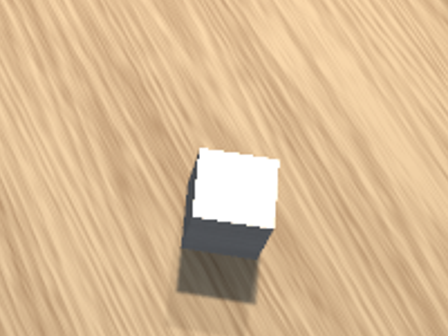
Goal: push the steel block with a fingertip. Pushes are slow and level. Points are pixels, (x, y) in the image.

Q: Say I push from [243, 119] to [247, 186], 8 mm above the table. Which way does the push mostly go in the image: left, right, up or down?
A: down

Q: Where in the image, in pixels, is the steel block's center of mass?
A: [228, 204]

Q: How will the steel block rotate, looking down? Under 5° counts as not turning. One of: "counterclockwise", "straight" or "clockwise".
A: clockwise
